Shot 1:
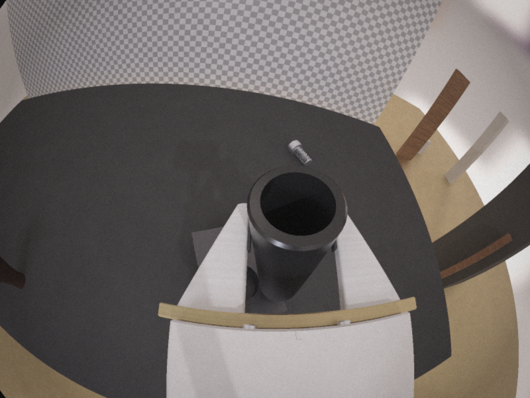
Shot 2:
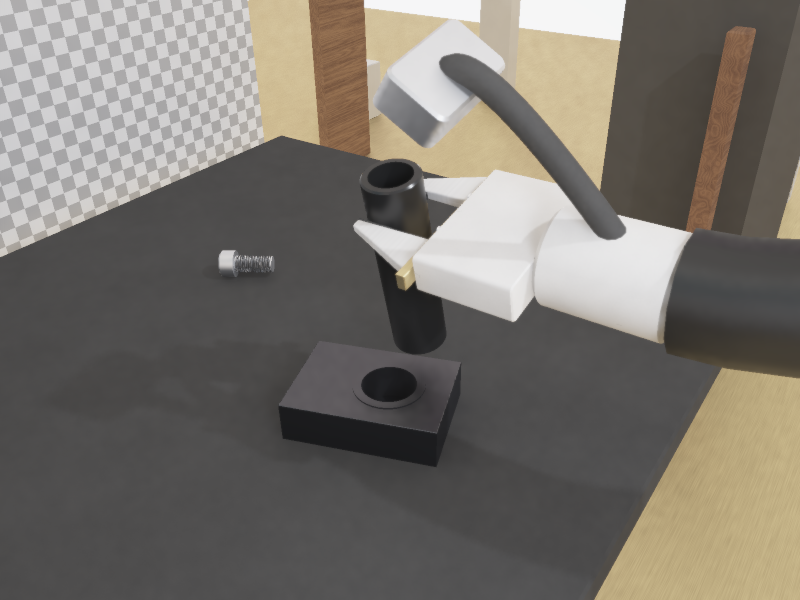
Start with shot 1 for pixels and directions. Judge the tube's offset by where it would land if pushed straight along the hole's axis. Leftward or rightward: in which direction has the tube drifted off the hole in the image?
Rightward

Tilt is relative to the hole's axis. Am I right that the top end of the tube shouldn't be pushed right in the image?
No

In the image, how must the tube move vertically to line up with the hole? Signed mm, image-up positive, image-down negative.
+2.4 mm

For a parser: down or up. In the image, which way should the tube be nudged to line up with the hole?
up
